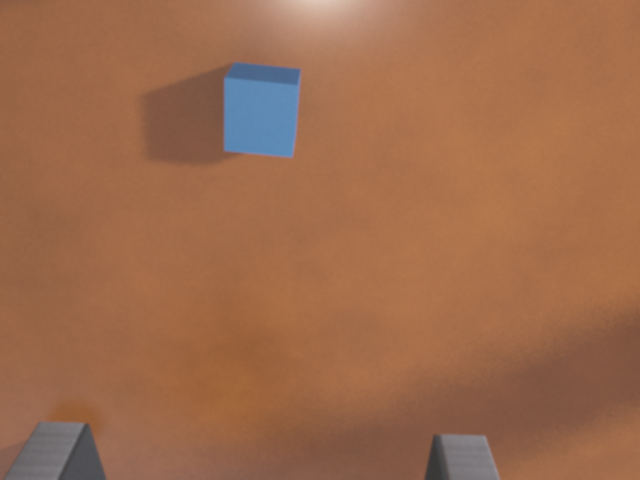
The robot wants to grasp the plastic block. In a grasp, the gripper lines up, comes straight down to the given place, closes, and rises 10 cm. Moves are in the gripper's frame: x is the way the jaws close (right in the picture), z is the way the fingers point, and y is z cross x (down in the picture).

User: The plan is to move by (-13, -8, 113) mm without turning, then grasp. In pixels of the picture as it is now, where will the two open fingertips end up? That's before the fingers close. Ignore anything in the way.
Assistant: (176, 169) and (346, 174)

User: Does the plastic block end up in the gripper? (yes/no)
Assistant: no
